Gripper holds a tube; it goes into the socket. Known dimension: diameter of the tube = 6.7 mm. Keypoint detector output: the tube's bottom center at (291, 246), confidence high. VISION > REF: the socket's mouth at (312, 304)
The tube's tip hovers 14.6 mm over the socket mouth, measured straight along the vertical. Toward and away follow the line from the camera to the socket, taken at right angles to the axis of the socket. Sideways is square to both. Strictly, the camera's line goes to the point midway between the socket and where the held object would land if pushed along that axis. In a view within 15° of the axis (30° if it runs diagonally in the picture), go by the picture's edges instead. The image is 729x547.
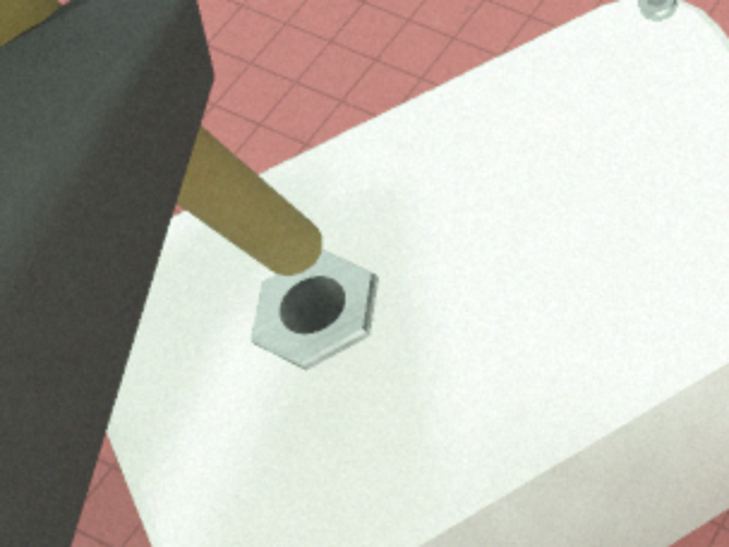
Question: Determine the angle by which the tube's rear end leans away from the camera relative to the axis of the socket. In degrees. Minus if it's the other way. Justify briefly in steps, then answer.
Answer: If it were straight, the tube would be seen about 36° from end-on
It's seen about 22° from end-on
Its rear end leans 36 - 22 = 14° nearer to the camera, so its bottom points further from the camera
Final answer: -14
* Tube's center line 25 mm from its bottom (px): (211, 183)
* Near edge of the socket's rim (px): (328, 326)
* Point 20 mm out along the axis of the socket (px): (247, 221)
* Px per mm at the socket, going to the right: 9.2
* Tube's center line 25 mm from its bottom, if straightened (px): (198, 122)
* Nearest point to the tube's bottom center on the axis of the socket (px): (266, 245)
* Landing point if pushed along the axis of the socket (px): (335, 305)
